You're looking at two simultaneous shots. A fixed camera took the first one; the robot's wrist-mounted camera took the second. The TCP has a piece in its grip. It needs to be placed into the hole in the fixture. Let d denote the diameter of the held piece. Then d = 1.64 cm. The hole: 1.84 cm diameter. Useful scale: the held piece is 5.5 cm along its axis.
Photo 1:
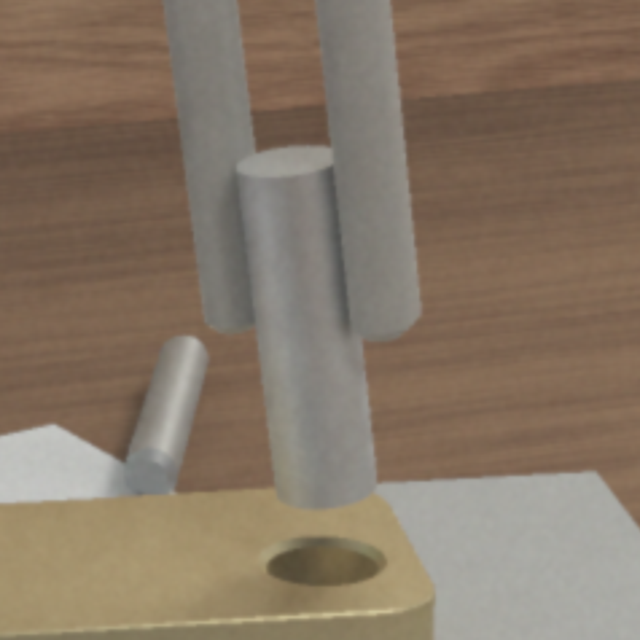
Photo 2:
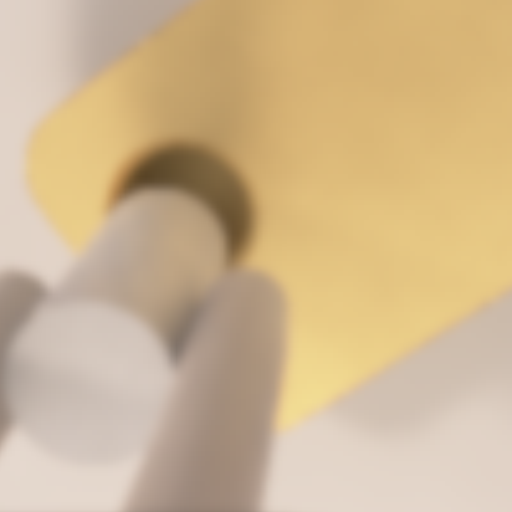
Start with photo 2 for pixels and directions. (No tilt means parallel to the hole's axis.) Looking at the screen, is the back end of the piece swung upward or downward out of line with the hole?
upward
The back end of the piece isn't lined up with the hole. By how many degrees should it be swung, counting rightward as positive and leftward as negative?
-6°
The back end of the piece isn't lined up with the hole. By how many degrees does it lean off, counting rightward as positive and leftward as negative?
+6°
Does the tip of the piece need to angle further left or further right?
Further right
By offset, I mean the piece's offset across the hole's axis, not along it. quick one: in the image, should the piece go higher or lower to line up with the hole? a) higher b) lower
a
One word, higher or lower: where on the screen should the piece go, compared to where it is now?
higher
